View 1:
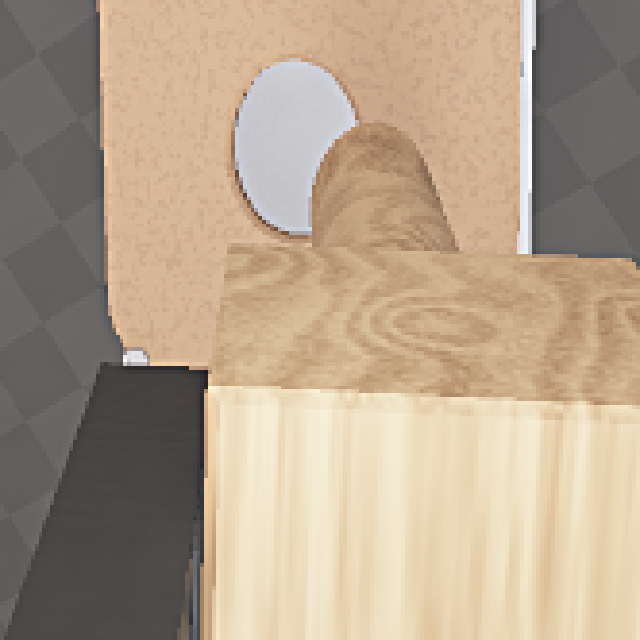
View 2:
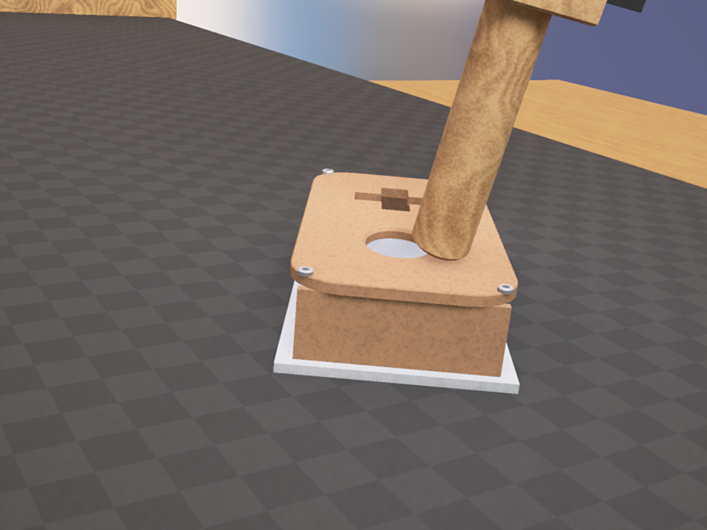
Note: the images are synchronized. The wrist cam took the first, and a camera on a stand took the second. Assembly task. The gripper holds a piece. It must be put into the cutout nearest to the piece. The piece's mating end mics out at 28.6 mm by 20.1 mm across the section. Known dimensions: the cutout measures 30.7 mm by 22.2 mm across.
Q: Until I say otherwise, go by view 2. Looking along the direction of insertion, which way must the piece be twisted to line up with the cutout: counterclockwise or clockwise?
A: counterclockwise
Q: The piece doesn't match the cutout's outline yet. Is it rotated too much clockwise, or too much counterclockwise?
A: It's rotated too much clockwise.
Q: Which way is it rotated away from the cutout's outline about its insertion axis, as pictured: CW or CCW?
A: CW
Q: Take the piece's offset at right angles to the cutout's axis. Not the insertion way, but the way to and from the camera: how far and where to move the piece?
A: 7 mm farther from the camera
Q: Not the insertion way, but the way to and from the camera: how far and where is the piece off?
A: 7 mm too close to the camera
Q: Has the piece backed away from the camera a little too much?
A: No
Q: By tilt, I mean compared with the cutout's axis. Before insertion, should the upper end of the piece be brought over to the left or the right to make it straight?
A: left
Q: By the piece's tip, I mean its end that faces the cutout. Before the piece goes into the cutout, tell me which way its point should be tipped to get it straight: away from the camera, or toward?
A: Toward
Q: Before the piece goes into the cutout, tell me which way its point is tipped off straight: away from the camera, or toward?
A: Away
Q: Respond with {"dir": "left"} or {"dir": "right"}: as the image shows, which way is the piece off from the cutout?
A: {"dir": "right"}
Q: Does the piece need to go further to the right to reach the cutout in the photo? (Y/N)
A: N
